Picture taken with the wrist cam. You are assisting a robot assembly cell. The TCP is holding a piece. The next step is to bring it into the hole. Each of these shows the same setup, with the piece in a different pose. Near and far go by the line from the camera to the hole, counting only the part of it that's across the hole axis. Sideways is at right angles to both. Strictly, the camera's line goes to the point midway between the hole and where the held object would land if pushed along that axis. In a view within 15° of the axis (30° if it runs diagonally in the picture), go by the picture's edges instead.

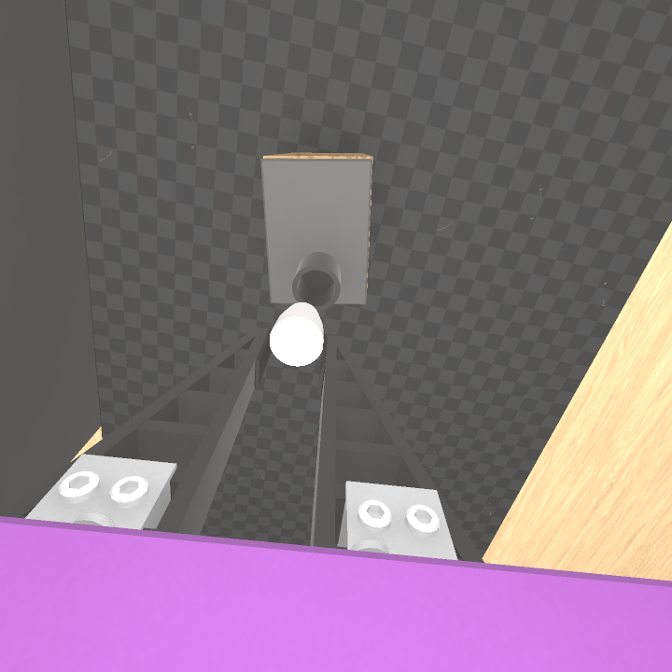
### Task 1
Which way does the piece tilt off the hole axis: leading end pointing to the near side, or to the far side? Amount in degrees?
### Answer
far side, 2°
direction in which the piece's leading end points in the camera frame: [0.02, -0.40, 0.92]

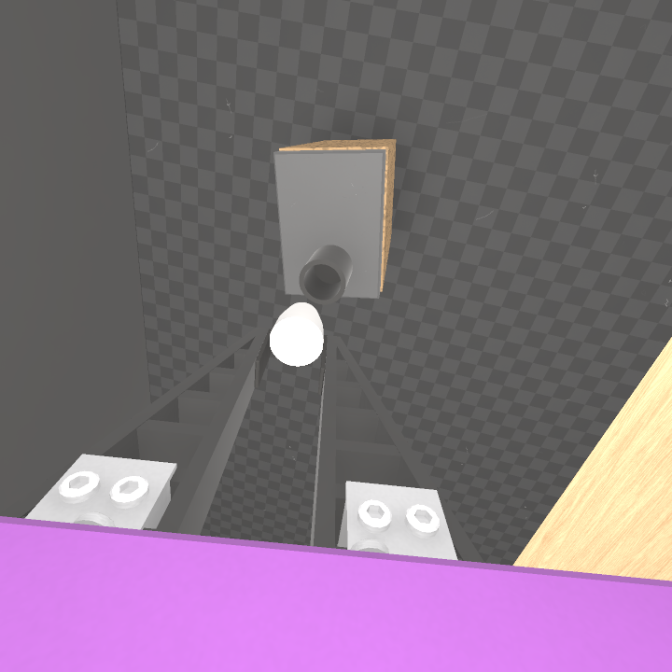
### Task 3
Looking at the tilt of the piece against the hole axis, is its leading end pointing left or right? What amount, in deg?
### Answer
left, 6°
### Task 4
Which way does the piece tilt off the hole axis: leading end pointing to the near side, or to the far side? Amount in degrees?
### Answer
far side, 9°
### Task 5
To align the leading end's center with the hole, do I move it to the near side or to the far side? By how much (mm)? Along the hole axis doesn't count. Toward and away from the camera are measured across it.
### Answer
near side, 0.2 mm
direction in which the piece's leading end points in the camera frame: [0.02, -0.40, 0.92]

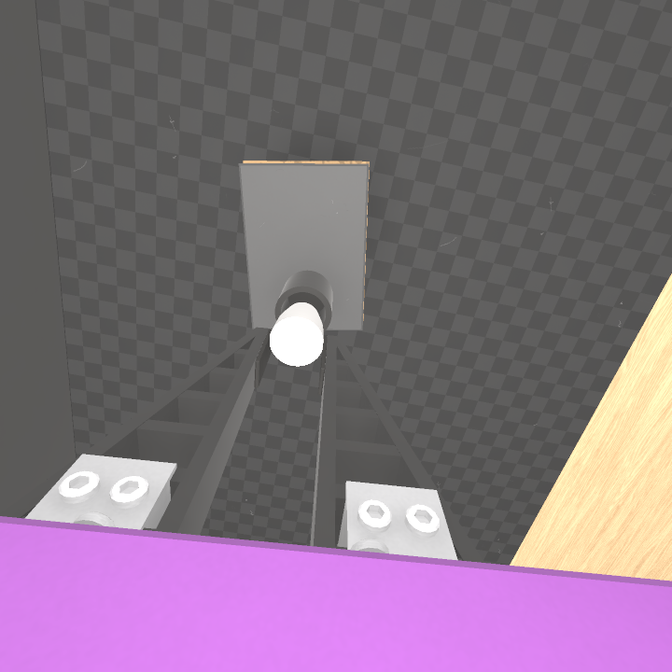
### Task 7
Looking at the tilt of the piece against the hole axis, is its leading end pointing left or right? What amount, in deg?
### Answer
0°
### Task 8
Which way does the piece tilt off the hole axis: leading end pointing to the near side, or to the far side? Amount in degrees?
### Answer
0°
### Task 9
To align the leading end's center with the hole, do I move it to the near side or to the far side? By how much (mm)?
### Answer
0.0 mm
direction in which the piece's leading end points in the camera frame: [0.02, -0.40, 0.92]

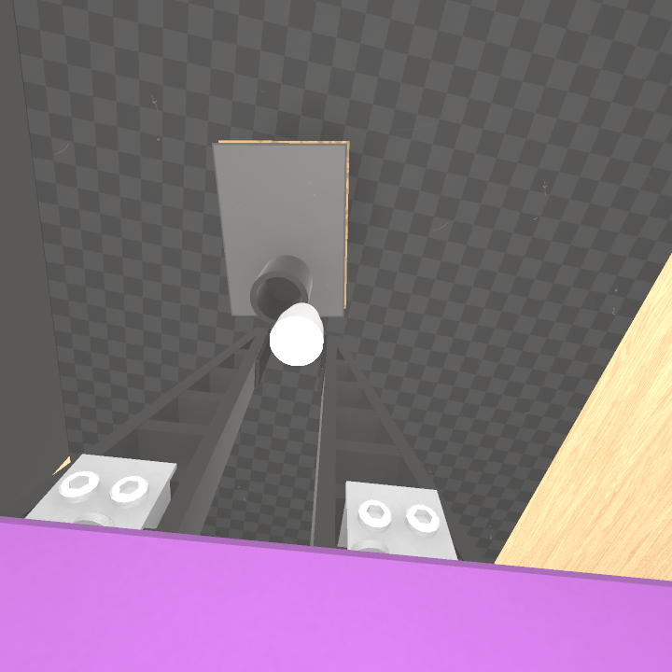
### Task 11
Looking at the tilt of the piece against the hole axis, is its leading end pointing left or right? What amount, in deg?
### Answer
right, 1°
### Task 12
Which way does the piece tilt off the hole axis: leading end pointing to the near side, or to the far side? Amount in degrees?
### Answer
far side, 3°
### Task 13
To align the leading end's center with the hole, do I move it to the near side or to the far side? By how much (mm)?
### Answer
near side, 3.4 mm
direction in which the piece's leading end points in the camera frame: [0.02, -0.38, 0.92]

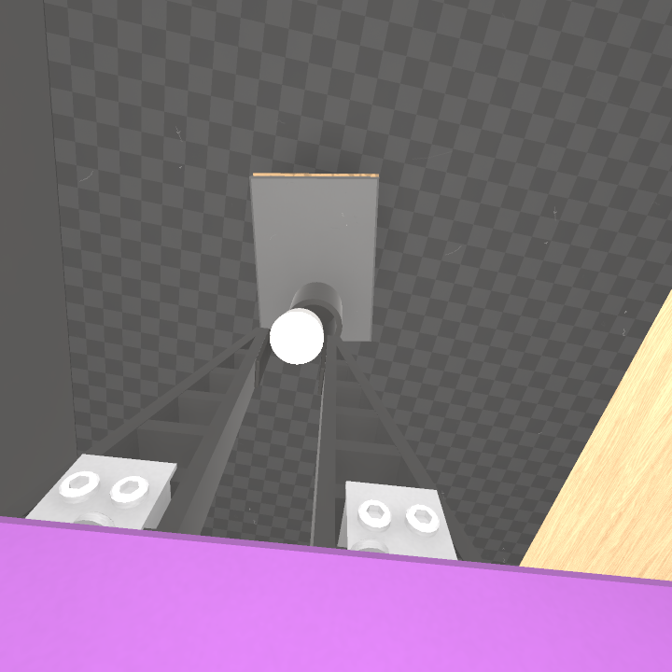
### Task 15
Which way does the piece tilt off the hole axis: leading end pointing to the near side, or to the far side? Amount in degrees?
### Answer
far side, 10°
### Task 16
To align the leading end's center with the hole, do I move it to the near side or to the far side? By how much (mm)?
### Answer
far side, 0.3 mm
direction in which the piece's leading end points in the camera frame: [0.01, -0.21, 0.98]
